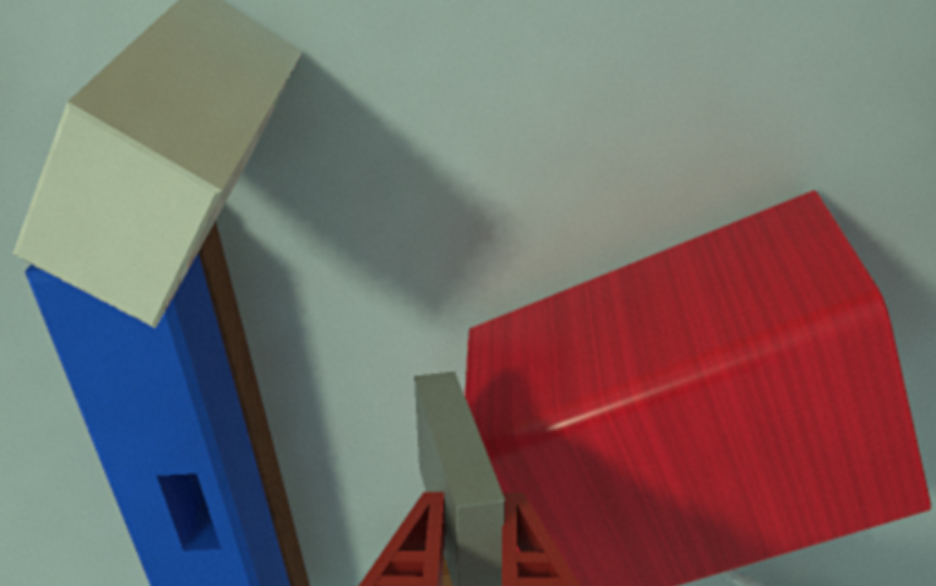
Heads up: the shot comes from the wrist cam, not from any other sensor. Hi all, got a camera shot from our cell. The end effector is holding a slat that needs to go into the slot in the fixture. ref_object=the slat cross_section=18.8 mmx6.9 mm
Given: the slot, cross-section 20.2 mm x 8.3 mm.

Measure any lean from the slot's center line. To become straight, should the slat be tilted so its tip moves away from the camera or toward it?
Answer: It should be tilted so its tip moves toward the camera.

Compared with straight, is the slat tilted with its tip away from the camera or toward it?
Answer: It's tilted with its tip away from the camera.

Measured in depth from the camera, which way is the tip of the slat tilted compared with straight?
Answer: Away from the camera

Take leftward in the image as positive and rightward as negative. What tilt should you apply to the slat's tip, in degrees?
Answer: -12°

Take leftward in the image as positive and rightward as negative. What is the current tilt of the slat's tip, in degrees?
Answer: 12°

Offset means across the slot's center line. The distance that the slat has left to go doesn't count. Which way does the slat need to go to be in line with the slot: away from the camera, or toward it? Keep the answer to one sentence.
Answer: It needs to go away from the camera.

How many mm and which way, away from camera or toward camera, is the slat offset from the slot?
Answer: 48 mm toward the camera.

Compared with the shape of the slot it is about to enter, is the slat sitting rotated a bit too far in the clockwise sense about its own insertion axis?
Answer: Yes

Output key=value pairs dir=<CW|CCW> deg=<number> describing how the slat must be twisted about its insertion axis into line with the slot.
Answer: dir=CCW deg=4

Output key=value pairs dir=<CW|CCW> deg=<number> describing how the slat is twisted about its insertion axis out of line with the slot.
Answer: dir=CW deg=4

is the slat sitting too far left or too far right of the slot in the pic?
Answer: too far right

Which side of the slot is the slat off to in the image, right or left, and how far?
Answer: Right, 40 mm

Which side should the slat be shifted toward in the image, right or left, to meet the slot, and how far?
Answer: Left, 40 mm
